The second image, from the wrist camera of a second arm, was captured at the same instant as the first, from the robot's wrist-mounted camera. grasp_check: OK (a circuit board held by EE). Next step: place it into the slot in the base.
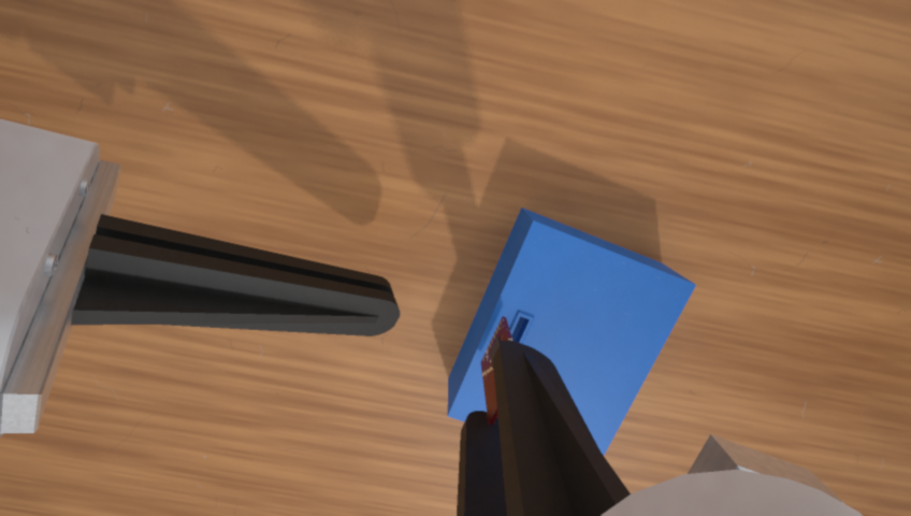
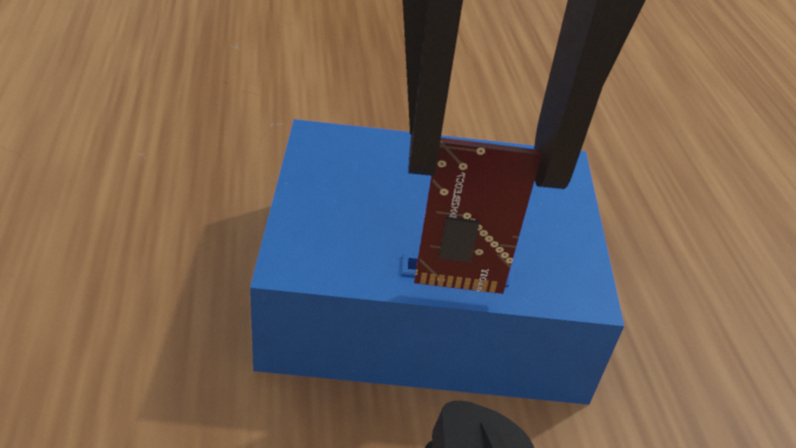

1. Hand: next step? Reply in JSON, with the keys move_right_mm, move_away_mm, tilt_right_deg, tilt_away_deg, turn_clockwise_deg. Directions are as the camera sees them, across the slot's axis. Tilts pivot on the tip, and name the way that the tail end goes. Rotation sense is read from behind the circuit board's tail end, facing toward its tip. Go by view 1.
{"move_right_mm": 7.1, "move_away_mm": 4.7, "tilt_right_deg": 0, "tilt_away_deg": 0, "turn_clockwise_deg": -1}
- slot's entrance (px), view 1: [513, 343]
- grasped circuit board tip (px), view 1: [493, 340]
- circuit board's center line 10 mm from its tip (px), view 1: [495, 351]
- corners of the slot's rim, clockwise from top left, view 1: [520, 316], [529, 319], [506, 370], [497, 367]
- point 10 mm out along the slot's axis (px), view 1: [516, 355]
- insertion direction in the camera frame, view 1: [-0.02, -0.26, 0.97]
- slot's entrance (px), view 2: [455, 268]
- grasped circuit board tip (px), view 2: [458, 286]
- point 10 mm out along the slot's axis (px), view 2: [461, 237]
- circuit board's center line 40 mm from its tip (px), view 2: [489, 147]
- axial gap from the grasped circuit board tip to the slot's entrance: 2.5 mm
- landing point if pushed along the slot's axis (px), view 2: [456, 294]
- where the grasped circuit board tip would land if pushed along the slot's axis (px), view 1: [492, 337]

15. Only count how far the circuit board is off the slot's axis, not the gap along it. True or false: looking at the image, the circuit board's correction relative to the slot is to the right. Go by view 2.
False
